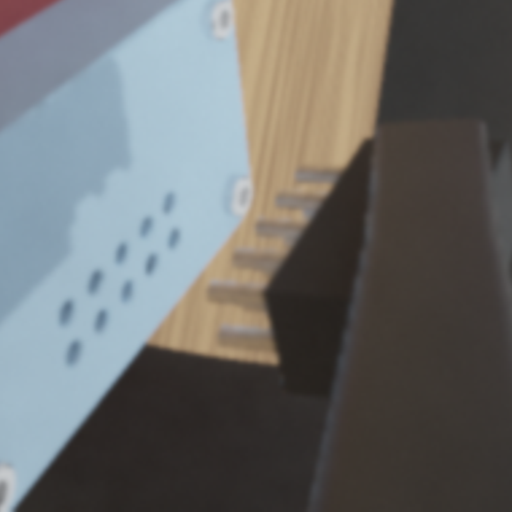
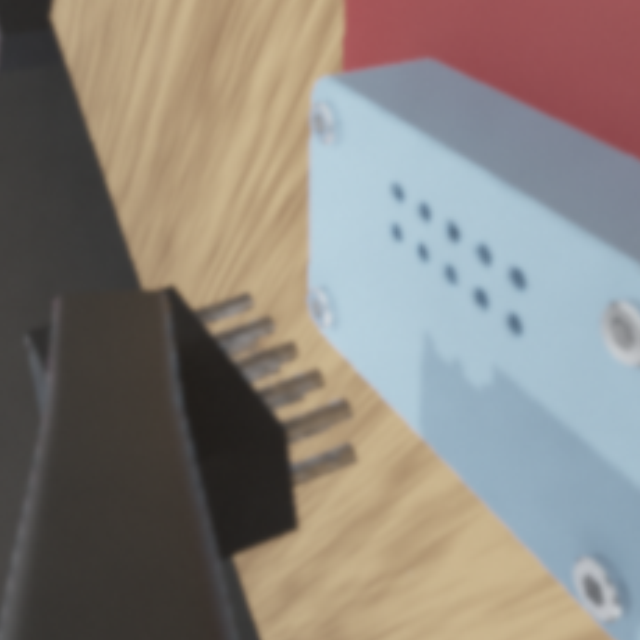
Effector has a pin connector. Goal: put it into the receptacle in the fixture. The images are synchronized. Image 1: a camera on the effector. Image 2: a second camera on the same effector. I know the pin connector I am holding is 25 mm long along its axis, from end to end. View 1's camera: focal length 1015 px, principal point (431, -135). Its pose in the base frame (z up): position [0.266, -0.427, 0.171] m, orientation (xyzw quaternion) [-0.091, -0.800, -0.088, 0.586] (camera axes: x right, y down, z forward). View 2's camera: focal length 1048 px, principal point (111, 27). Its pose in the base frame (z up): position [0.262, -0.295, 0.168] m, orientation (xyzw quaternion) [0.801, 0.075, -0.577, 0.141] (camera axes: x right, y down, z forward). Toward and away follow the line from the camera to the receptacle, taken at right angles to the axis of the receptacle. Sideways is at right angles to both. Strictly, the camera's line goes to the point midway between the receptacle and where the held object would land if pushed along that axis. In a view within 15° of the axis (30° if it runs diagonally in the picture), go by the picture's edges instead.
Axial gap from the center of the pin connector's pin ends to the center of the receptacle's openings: 19.3 mm
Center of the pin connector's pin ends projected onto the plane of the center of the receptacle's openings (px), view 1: (107, 223)
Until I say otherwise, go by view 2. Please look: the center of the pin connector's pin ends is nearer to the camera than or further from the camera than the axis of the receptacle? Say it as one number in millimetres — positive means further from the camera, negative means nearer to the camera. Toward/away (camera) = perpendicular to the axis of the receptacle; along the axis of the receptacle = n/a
3.2
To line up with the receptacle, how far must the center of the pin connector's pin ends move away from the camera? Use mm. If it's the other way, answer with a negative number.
-3.2
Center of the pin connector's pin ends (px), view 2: (297, 370)
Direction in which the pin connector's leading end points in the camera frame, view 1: [-0.94, 0.07, 0.32]
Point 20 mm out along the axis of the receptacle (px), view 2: (282, 294)
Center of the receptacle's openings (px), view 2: (450, 254)
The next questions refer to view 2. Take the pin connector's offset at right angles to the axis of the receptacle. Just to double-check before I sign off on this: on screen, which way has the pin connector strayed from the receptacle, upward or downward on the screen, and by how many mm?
Downward, 7.4 mm
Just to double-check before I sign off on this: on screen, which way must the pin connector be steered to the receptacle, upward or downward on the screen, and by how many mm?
Upward, 7.4 mm
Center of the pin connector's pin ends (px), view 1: (263, 248)
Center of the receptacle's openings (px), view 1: (125, 272)
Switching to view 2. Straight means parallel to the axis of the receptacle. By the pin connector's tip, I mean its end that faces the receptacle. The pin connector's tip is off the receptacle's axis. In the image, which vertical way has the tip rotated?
Up
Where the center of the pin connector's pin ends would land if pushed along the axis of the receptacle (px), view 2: (457, 328)
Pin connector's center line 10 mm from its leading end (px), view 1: (349, 253)
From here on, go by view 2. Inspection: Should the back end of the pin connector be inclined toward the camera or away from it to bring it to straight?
The back end should be inclined 4° toward the camera.
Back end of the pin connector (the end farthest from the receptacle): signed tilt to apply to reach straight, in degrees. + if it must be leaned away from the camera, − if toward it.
-4°
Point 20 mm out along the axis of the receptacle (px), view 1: (283, 300)
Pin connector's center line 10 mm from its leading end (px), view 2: (207, 402)
